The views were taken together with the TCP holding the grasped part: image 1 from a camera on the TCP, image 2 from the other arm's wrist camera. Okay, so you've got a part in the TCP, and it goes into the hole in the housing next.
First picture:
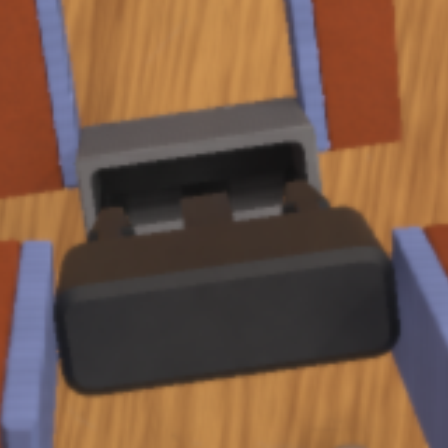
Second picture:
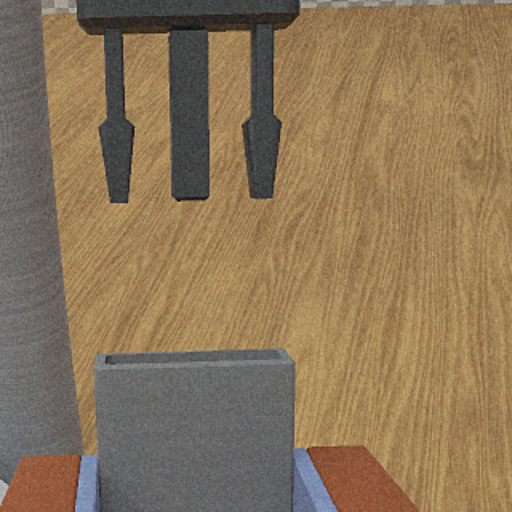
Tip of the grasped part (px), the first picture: [207, 224]
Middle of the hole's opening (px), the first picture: [199, 185]
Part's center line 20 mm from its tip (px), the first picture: [216, 271]
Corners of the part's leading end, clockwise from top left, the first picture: [99, 209], [307, 179], [314, 240], [108, 269]
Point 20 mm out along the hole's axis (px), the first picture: [207, 222]
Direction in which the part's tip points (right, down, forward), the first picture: [0.02, -0.26, 0.97]
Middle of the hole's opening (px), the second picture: [192, 356]
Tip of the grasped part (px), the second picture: [190, 200]
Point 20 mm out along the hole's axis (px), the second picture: [190, 205]
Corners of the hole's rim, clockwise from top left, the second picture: [105, 354], [276, 349], [283, 359], [104, 364]
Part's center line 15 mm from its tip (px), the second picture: [188, 76]
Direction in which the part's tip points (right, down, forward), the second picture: [0.03, 0.95, 0.31]
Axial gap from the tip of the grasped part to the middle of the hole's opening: 2.07 cm
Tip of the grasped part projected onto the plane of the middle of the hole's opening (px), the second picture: [192, 356]
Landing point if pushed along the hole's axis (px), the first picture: [199, 186]

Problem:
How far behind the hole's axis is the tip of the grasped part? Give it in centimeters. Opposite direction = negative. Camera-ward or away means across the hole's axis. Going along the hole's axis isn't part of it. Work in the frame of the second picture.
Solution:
0.00

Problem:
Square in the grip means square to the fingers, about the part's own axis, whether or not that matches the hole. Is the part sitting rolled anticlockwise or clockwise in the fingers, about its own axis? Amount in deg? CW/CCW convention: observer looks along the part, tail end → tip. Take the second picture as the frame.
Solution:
6° anticlockwise

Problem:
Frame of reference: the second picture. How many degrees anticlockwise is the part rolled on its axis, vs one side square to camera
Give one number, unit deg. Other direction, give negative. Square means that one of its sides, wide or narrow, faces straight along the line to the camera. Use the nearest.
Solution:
3
